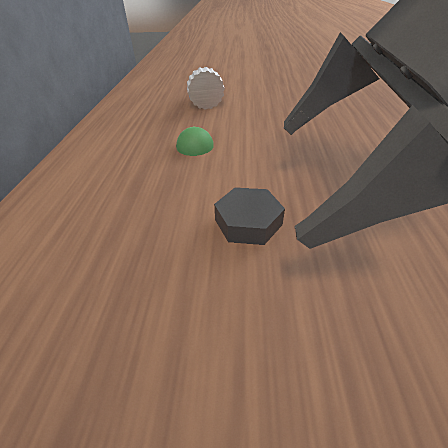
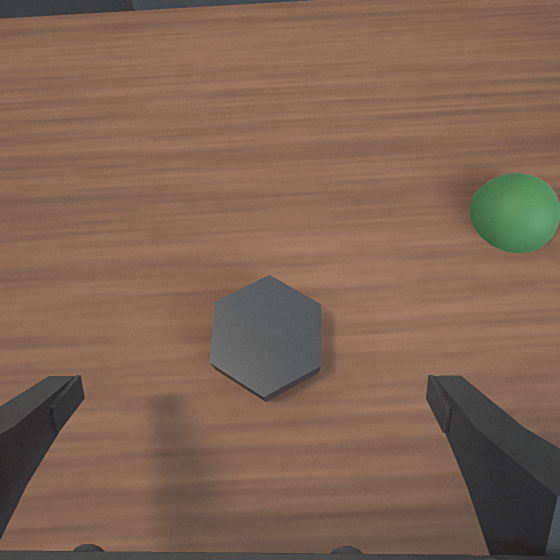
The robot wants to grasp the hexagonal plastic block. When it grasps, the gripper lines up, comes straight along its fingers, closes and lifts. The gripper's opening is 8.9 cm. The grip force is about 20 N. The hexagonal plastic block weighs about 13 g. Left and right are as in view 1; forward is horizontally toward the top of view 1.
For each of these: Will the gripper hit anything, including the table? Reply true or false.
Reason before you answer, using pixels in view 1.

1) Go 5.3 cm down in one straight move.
Path of the gripper's tip: [292, 170] to [281, 242]
Height above the table: 3.9 cm to -1.4 cm
After 3.8 cm, a finger hits the table at [284, 183].
Answer: true
